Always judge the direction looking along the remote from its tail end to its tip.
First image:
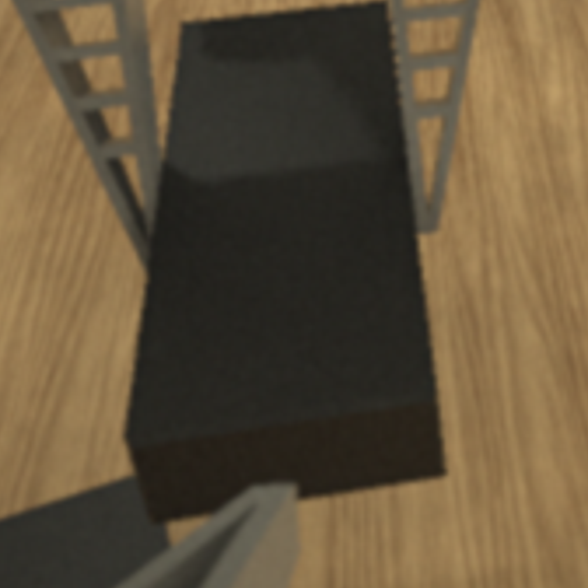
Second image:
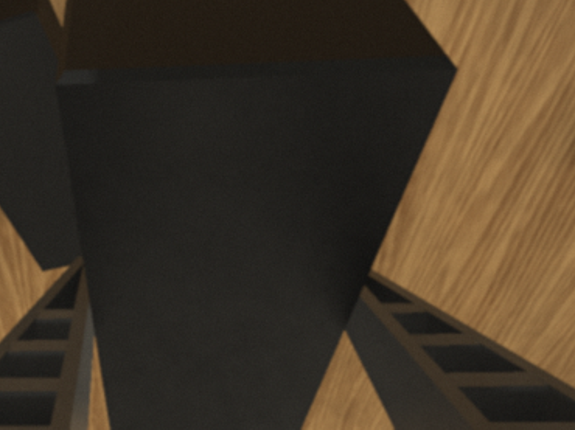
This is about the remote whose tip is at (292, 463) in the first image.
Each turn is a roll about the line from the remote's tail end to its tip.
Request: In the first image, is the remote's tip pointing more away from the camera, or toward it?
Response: Toward

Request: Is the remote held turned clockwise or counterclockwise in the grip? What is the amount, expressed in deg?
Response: 0.0 deg
